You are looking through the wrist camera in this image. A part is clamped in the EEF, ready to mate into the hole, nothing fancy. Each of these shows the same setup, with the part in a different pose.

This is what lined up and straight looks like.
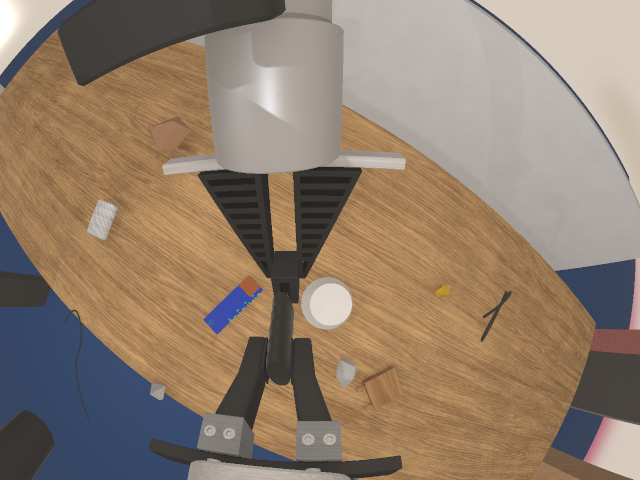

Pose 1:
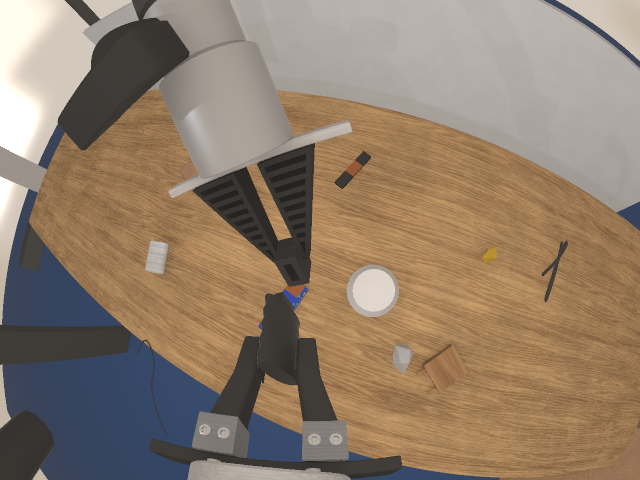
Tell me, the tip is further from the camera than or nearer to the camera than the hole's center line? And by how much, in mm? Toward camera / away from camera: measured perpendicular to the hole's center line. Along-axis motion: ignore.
Nearer, 2.9 mm
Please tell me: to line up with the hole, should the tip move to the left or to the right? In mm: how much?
Right, 1.6 mm
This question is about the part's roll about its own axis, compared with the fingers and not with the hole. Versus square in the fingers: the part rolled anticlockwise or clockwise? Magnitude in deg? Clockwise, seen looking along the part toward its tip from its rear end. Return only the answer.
Anticlockwise, 22°
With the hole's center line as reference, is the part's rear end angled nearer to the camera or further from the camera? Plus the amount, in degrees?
Further, 1°
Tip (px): [284, 299]
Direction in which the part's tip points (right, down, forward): [0.00, -0.66, 0.75]
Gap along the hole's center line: 25.5 mm

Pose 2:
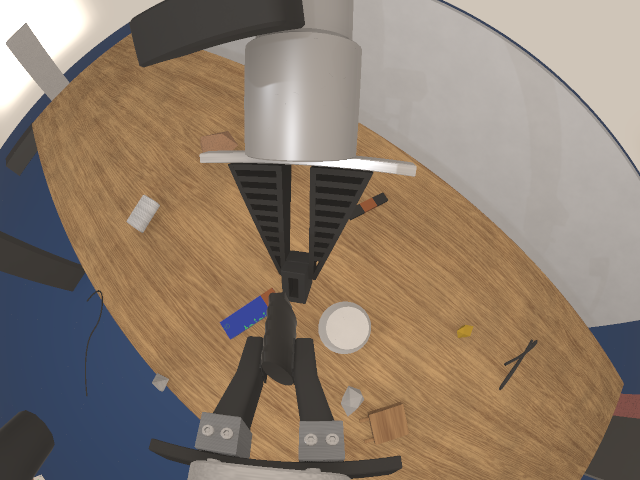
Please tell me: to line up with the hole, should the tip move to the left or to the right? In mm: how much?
Right, 2.5 mm
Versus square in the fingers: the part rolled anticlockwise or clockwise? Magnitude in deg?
Anticlockwise, 13°
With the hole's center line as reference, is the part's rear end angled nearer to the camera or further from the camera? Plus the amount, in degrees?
Further, 5°
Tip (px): [284, 299]
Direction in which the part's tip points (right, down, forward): [0.00, -0.66, 0.75]
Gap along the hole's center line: 11.7 mm

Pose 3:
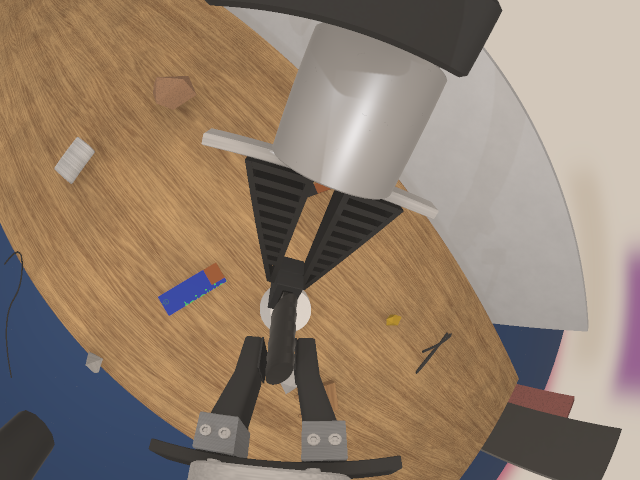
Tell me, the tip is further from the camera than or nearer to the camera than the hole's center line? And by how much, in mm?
Nearer, 0.3 mm
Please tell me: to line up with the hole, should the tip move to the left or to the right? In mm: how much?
Left, 0.1 mm
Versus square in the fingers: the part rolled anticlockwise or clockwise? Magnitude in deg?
Clockwise, 20°
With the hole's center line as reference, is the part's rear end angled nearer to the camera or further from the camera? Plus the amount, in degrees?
0°
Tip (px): [284, 299]
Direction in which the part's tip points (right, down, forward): [0.00, -0.66, 0.75]
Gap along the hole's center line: 0.5 mm

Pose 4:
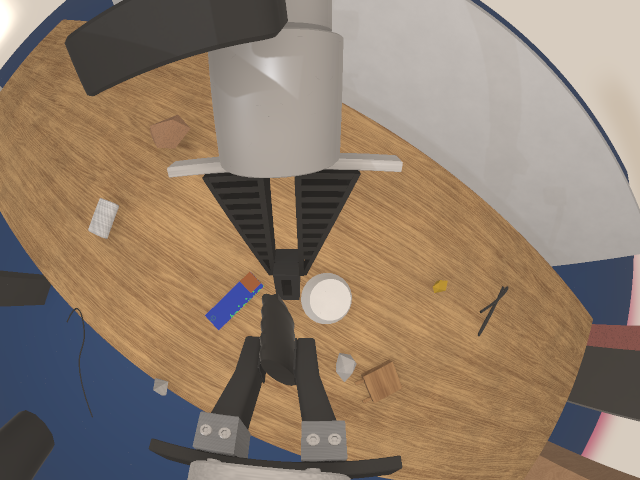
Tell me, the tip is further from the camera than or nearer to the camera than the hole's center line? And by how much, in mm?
Nearer, 1.5 mm
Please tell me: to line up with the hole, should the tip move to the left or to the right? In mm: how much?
Right, 4.2 mm
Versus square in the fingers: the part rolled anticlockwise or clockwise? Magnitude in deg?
Anticlockwise, 18°
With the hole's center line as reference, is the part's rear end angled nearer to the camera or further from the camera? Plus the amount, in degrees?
Nearer, 5°
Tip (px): [279, 301]
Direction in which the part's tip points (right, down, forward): [-0.09, -0.61, 0.79]
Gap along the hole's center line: 11.9 mm
